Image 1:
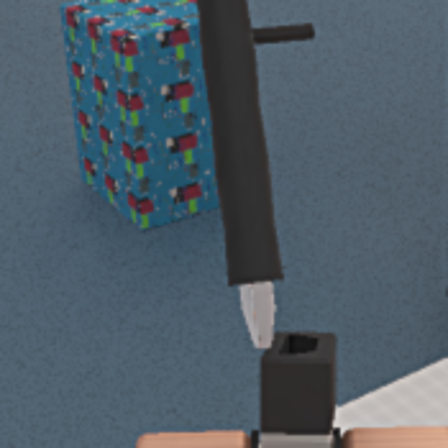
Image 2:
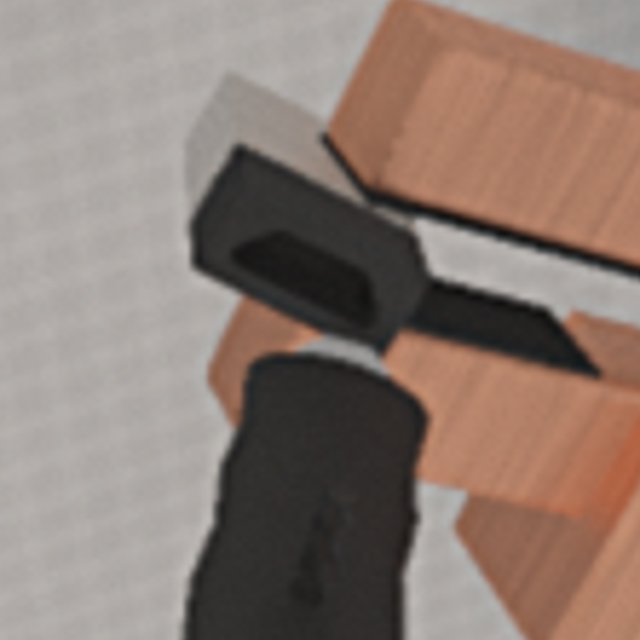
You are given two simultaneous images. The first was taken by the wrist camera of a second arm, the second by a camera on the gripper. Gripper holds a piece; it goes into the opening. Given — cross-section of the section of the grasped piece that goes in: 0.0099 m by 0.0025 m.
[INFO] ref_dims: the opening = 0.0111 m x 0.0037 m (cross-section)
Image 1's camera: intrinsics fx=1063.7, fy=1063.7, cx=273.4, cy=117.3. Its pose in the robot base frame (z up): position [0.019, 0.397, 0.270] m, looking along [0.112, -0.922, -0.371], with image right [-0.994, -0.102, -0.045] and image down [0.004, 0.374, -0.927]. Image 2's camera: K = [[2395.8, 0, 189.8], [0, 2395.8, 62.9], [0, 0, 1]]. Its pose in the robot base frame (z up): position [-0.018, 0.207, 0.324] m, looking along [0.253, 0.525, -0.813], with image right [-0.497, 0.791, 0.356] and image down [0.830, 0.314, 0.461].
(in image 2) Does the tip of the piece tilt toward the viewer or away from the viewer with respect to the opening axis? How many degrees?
1° toward

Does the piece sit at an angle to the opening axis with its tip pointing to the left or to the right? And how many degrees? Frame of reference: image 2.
11° right

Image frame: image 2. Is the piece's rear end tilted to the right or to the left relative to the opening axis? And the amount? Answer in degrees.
11° left

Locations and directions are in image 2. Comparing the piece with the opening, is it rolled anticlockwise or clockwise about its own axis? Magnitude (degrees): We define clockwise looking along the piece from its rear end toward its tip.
14° anticlockwise

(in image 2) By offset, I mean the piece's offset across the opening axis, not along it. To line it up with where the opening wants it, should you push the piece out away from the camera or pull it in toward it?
Pull in

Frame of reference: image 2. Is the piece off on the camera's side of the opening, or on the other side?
the other side
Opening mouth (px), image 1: (300, 344)
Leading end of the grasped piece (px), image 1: (263, 346)
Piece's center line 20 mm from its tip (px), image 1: (240, 155)
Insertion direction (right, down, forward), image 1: [0.00, 1.00, -0.01]
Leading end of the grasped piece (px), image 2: (346, 350)
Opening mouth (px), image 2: (312, 274)
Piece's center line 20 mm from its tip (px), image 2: (316, 509)
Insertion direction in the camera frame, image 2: [-0.03, -0.31, 0.95]
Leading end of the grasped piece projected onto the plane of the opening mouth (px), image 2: (345, 346)
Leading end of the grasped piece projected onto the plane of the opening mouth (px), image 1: (263, 352)
